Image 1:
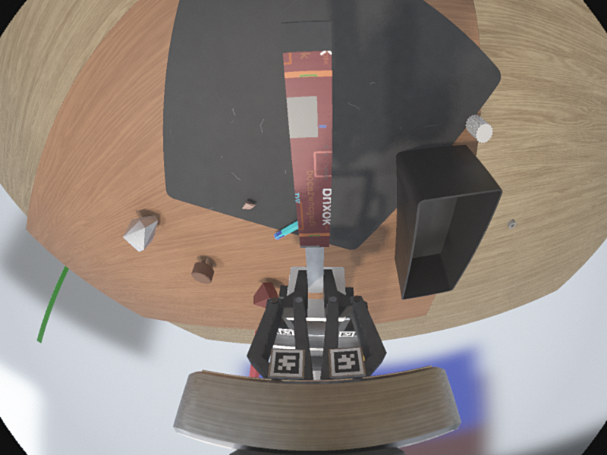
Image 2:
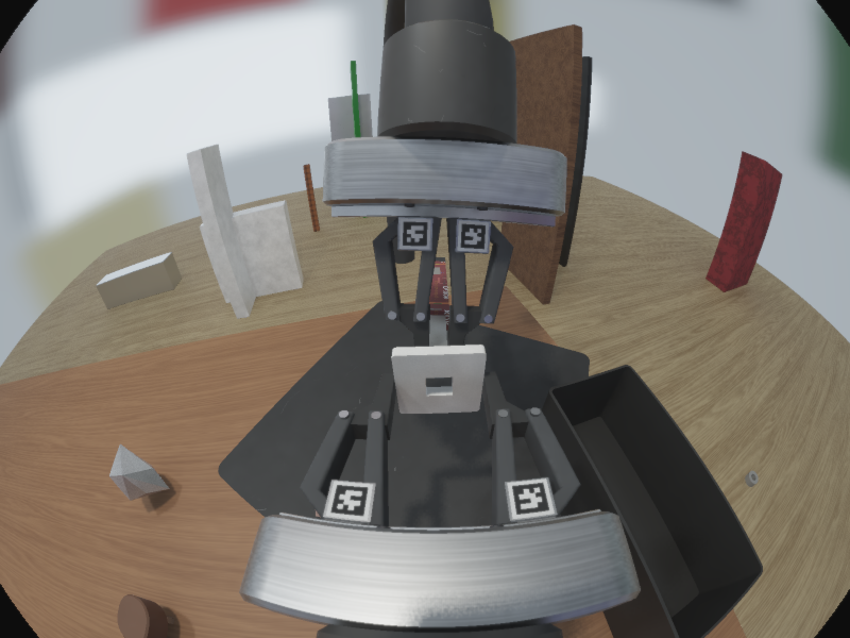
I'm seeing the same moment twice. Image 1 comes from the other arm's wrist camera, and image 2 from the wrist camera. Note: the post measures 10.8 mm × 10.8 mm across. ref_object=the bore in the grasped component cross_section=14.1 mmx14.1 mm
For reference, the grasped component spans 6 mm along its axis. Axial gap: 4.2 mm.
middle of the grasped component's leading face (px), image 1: (316, 290)
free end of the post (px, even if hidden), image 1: (315, 287)
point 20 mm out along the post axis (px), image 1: (315, 299)
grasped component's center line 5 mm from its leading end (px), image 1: (316, 293)
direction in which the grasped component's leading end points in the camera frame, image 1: [-0.08, -0.67, -0.74]
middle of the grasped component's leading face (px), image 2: (439, 378)
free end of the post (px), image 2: (437, 373)
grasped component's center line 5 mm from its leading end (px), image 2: (439, 384)
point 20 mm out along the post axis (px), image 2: (438, 399)
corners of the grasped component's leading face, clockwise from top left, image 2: (392, 347), (484, 344), (477, 402), (400, 405)
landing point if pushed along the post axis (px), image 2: (438, 373)
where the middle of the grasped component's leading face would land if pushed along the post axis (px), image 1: (316, 288)
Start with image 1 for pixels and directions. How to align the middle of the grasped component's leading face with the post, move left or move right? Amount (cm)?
0.1 cm left
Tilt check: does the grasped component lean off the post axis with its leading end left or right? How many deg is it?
2° left
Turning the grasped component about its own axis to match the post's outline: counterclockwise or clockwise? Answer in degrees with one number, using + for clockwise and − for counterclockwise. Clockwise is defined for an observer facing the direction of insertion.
4
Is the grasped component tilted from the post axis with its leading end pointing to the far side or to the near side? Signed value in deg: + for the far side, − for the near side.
-5
